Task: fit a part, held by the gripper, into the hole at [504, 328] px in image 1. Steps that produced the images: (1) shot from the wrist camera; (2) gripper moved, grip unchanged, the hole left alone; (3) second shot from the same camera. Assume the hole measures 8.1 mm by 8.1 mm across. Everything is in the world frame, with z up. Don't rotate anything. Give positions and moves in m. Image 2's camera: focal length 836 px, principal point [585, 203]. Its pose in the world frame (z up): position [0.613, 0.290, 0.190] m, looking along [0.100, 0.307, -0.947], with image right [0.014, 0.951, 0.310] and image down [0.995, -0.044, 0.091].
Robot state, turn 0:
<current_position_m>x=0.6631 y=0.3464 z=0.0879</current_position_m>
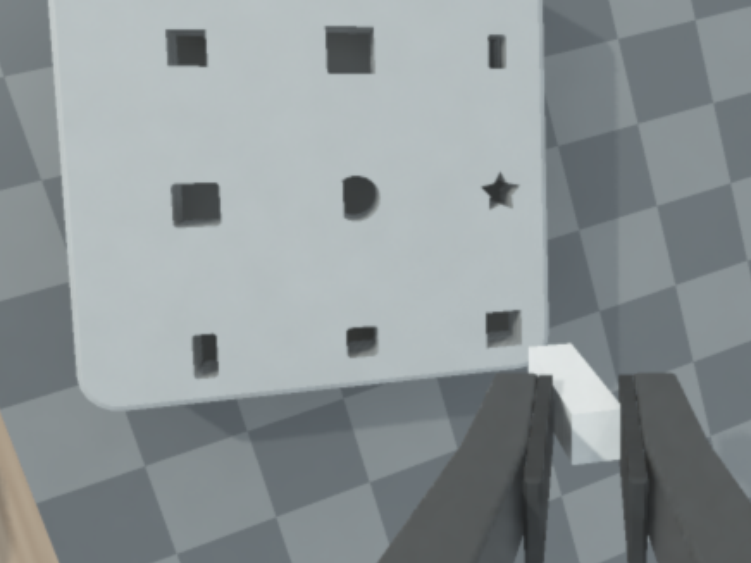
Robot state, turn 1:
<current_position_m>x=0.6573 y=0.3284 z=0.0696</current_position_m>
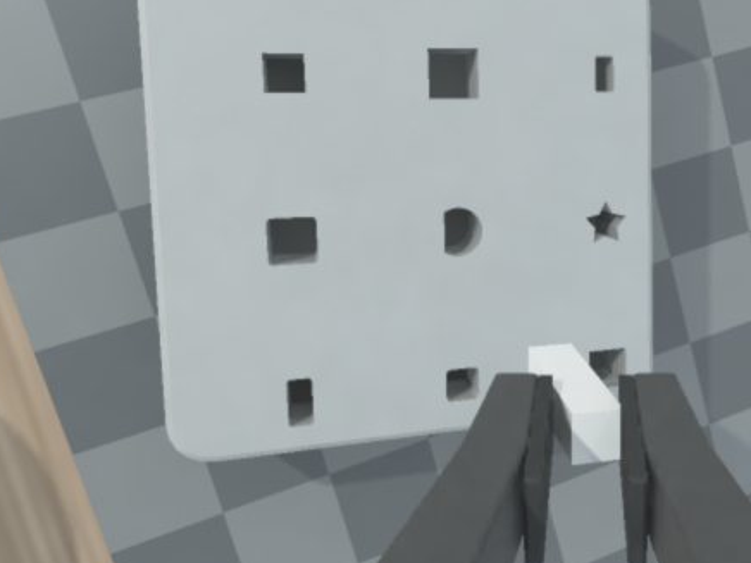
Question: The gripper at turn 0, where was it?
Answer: x=0.6631 y=0.3464 z=0.0879
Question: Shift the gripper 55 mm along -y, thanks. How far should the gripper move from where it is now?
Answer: x=0.0000 y=-0.0550 z=0.0000
